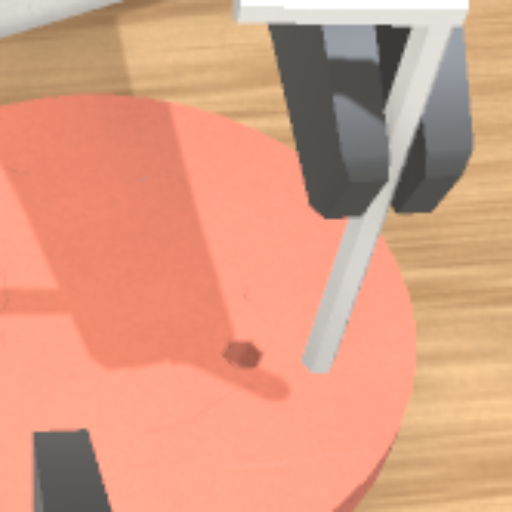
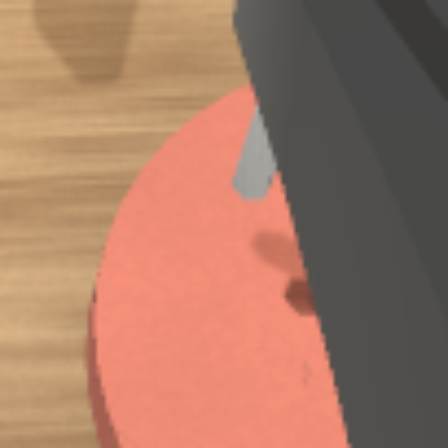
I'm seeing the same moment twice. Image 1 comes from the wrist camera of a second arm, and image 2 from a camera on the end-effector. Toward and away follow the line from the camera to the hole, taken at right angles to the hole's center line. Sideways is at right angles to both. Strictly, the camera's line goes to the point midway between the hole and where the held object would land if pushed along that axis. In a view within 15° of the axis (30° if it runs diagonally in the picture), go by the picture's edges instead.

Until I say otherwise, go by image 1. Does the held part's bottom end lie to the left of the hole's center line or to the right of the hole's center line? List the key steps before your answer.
Lower end at (317, 362), hole at (243, 352)
Gap along the axis ≈ 6.4 mm
Pushed straight in, it lands at (304, 402)
Its miss has a component of 72.6 px right
Scale that way ≈ 10.29 px/mm
Offset = 72.6 / 10.29 = 7.1 mm
=> Right
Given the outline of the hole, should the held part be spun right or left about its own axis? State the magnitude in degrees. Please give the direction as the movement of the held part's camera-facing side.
Hard to tell from this view: probably between 12° left and 16° right. A closer look or another angle would help.
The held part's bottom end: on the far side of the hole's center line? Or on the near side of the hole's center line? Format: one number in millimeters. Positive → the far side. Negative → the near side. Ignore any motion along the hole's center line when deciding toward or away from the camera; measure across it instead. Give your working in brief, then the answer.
Image 1: lower end at (317, 362), hole at (243, 352)
Image 2: lower end at (250, 186), hole at (308, 295)
Let g be the gap along the axis, d the offset away from image 1's camera, and s the offset to the right in image 1
s ≈ 7.0 mm
In image 1 it looks 0.7 mm out along the axis: 0.63 g + 0.78 d - 0.02 s = 0.7
In image 2 it looks 6.1 mm out along the axis: 0.55 g - 0.83 d - 0.11 s = 6.1
Solving: g = 6.4 mm, d = -4.1 mm
=> -4.1
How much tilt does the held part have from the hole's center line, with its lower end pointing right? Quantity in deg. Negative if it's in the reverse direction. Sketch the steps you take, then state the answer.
Lower end at (317, 362)
30 mm back along its center line: (395, 134)
If it were straight, that would be at (388, 135)
The difference has a component of 7.1 px right
At about 12.62 px/mm, that's 7.1 / 12.62 = 0.6 mm
Its top leans asin(0.6 / 30) = 1° that way, so its lower end points left
=> -1
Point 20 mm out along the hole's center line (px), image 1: (278, 215)
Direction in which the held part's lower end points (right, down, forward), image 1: [-0.04, 0.51, 0.86]
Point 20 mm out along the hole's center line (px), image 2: (370, 156)
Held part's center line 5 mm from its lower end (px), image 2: (262, 151)
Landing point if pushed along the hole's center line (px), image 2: (235, 228)
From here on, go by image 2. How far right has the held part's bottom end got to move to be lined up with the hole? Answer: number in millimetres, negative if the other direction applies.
7.4
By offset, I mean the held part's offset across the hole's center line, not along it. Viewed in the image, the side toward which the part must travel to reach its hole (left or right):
Right
